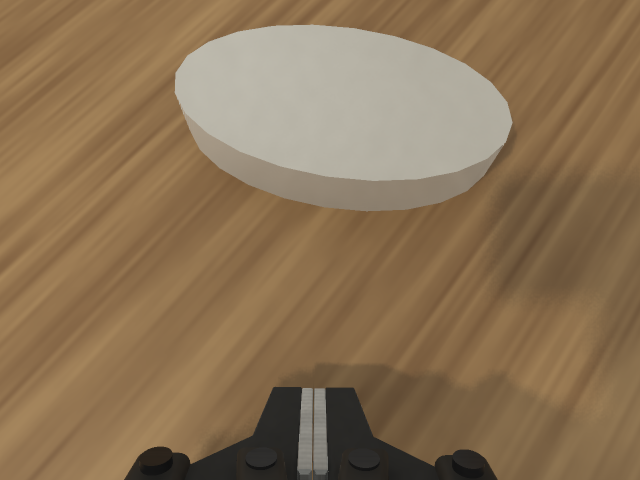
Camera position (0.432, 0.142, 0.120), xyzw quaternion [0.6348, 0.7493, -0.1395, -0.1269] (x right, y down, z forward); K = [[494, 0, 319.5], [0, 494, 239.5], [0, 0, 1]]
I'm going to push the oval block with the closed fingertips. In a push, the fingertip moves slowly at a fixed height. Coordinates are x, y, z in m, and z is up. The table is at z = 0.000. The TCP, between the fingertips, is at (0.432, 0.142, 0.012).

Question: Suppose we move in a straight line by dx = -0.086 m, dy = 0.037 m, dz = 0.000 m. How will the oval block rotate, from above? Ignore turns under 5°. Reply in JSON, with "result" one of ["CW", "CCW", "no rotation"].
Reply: {"result": "CCW"}

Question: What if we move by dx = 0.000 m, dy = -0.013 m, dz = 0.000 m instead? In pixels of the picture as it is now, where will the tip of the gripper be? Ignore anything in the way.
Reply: (250, 425)
